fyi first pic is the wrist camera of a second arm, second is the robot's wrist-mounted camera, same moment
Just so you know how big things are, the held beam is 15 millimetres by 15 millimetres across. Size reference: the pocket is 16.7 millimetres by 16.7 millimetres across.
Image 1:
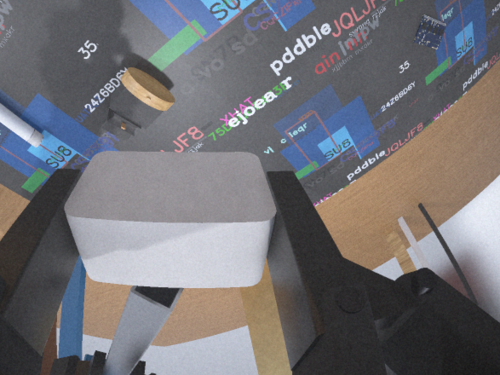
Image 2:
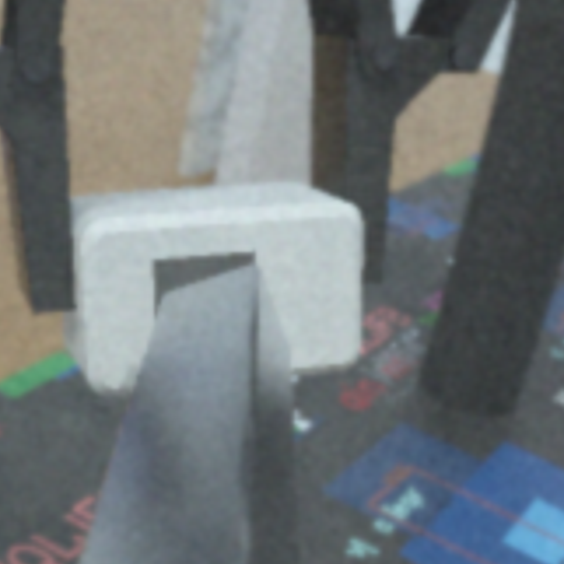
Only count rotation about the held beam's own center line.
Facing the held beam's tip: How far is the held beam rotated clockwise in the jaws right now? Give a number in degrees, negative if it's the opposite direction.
19
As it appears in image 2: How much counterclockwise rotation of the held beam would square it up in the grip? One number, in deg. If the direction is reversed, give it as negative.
-19
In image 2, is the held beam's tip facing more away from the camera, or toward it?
away
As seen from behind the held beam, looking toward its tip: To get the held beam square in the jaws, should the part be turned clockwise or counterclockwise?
clockwise
